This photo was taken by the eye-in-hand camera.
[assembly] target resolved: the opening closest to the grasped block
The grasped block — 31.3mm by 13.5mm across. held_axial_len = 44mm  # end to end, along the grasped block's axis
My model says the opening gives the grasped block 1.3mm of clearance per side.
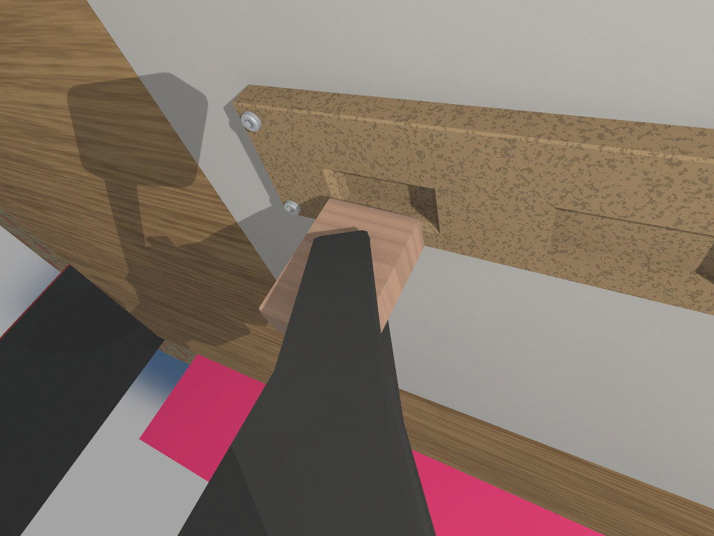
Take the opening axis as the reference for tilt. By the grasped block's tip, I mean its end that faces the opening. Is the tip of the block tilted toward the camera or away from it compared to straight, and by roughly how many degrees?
Toward the camera, 2°
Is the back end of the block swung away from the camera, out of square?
Yes
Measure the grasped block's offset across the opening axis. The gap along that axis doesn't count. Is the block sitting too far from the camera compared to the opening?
Yes
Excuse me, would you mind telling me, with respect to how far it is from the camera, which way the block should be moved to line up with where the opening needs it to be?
Nearer the camera
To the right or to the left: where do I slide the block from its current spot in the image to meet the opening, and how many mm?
To the left, 2.1 mm
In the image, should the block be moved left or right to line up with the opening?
Left
